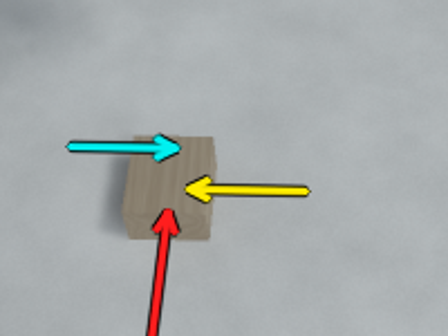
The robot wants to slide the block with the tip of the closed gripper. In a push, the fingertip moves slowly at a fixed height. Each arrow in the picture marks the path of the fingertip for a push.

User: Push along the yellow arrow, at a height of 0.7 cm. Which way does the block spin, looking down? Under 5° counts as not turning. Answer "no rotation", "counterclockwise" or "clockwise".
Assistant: no rotation
